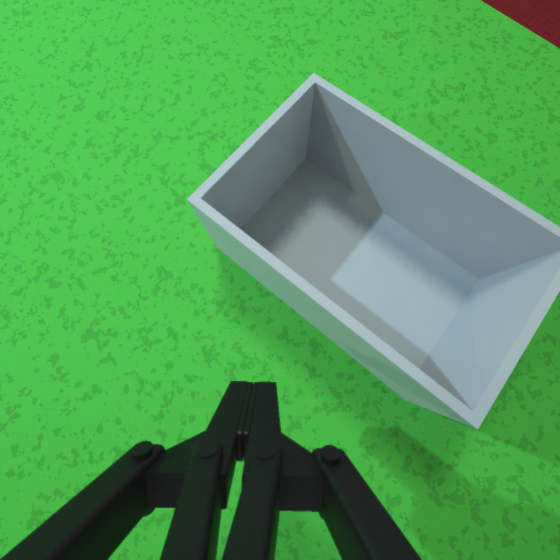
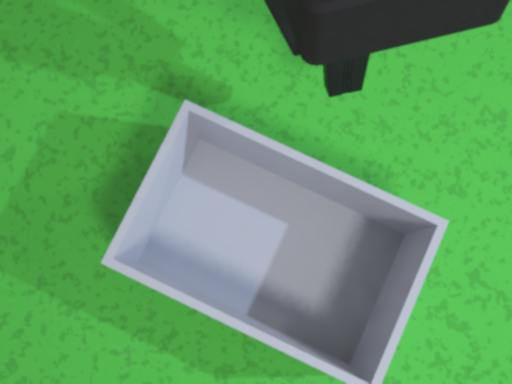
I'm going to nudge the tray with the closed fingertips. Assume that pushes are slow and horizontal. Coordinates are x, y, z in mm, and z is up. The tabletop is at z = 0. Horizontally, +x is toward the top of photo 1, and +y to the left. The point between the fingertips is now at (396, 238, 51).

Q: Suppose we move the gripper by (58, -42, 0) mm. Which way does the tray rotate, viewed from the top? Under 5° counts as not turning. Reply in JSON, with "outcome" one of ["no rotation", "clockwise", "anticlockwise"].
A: {"outcome": "no rotation"}

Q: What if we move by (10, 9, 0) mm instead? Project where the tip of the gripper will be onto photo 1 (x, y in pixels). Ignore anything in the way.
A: (230, 363)

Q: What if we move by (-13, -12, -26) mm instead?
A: (284, 415)
